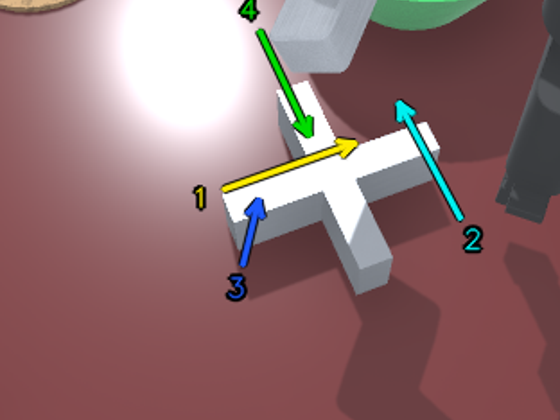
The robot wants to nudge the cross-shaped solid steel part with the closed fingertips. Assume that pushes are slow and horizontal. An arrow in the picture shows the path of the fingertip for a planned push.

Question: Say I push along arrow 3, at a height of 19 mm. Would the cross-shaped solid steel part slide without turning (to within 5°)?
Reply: No.
